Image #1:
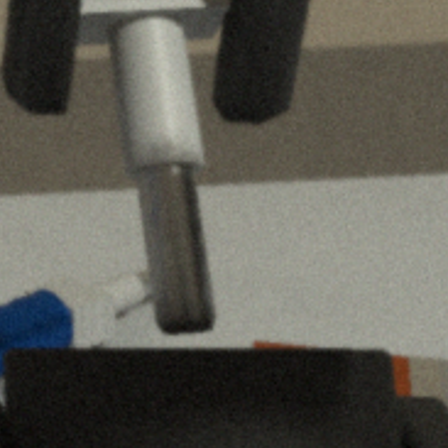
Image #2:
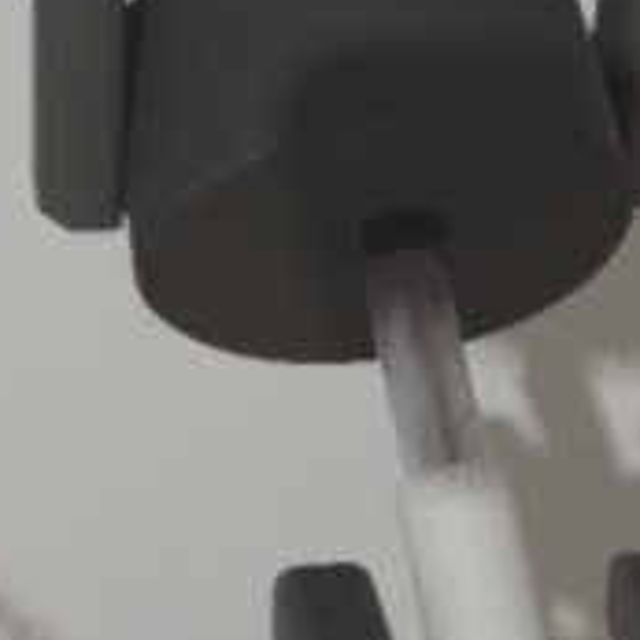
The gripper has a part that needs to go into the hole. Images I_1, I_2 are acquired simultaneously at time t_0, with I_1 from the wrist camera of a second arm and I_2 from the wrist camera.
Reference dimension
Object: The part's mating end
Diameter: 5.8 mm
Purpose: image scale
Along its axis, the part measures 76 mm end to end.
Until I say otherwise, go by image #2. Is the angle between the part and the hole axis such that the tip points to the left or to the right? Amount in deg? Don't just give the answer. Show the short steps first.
Tip at [400, 262]
20 mm back along its center line: [465, 547]
If it were straight, that would be at [457, 537]
The difference has a component of 6.0 px to the right
At about 15.52 px/mm, that's 6.0 / 15.52 = 0.4 mm
Its back end leans asin(0.4 / 20) = 1° that way, so its tip points to the left
=> Left, 1 degree

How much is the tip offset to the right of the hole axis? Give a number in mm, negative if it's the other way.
-0.7

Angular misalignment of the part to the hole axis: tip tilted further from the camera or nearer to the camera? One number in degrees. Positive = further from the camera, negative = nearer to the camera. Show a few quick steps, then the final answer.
Tip at [400, 262]
20 mm back along its center line: [465, 547]
If it were straight, that would be at [457, 537]
The difference has a component of 13.3 px further from the camera
At about 5.48 px/mm, that's 13.3 / 5.48 = 2.4 mm
Its back end leans asin(2.4 / 20) = 7° that way, so its tip points nearer to the camera
=> -7

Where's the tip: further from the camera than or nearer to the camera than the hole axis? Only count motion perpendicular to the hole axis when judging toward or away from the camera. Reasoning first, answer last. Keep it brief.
Image #2: tip at [400, 262], hole at [403, 232]
Image #1: tip at [187, 331], hole at [189, 348]
Let g be the gap along the axis, d the offset away from image #2's camera, and s the offset to the right in image #2
s ≈ -0.7 mm
In image #2 it looks 2.0 mm out along the axis: 0.88 g + 0.47 d = 2.0
In image #1 it looks 1.6 mm out along the axis: 1.0 g + 0.01 d = 1.6
Solving: g = 1.6 mm, d = 1.3 mm
=> Further
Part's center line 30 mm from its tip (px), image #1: [145, 35]
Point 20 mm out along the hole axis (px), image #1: [175, 137]
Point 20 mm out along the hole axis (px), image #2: [461, 504]
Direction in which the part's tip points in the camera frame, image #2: [-0.12, -0.85, 0.51]
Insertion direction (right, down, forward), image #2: [-0.07, -0.79, 0.61]
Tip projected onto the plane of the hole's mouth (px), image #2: [396, 243]
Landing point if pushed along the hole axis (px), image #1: [188, 348]
